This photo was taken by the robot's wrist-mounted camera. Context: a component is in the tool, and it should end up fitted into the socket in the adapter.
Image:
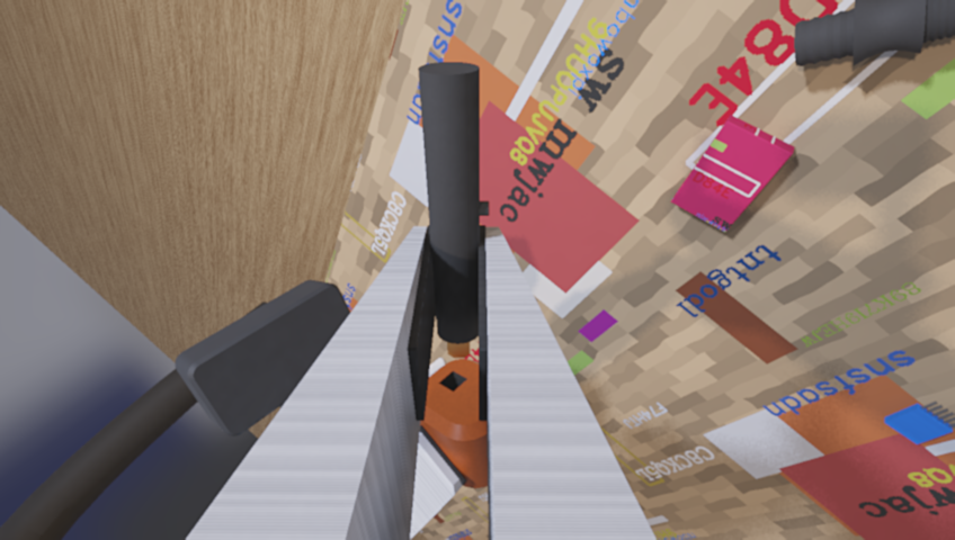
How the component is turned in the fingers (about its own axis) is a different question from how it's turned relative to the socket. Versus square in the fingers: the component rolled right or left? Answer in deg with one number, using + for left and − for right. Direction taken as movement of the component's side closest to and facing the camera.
0

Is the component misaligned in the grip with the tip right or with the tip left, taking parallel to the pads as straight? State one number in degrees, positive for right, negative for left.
0

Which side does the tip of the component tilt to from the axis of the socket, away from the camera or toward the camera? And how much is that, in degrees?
away, 5 degrees

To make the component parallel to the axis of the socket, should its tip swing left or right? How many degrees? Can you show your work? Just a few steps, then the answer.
Tip at (459, 354)
50 mm back along its center line: (451, 150)
If it were straight, that would be at (414, 148)
The difference has a component of 34.7 px right
At about 5.64 px/mm, that's 34.7 / 5.64 = 6.2 mm
Its back end leans asin(6.2 / 50) = 7° that way, so its tip points left
So: right, 7 degrees

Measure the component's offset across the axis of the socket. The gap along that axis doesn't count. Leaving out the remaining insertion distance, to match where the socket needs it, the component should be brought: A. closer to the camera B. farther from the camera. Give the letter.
B

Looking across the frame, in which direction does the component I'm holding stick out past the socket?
To the right.
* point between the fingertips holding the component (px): (457, 258)
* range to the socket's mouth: 12.9 cm
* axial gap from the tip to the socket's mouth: 11.9 mm
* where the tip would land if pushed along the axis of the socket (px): (467, 390)
